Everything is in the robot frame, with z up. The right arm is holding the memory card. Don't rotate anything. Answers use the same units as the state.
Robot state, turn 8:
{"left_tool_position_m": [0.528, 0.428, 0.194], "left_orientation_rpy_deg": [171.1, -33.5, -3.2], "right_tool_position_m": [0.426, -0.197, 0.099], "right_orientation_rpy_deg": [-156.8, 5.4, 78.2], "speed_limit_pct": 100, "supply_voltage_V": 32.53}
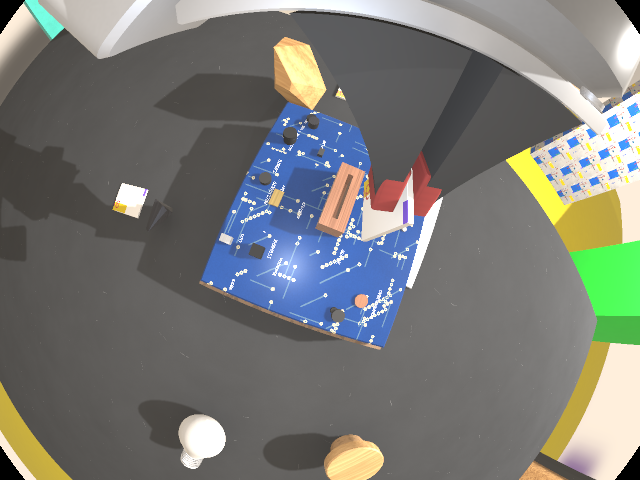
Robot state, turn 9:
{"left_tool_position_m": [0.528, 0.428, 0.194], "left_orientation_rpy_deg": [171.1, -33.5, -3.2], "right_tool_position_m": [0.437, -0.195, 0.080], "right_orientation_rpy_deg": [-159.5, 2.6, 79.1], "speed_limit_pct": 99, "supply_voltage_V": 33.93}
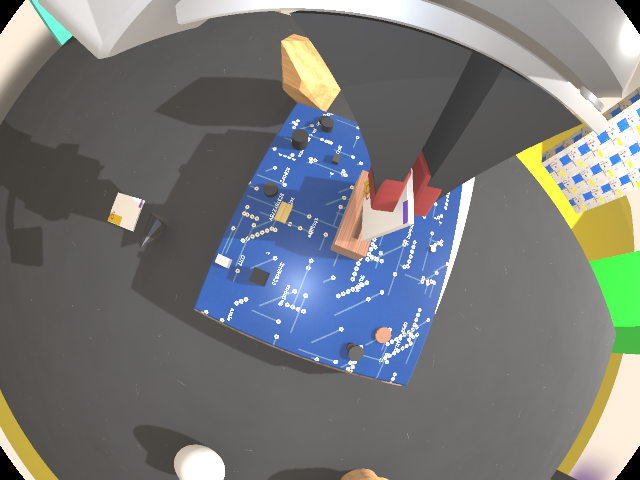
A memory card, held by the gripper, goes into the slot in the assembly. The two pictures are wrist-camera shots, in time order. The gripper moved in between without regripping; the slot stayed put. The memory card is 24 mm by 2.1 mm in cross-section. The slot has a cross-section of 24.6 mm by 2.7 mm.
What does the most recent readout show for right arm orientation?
[-159.5, 2.6, 79.1]
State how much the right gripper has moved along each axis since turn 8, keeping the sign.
[0.011, 0.002, -0.019]
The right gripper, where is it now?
[0.437, -0.195, 0.080]
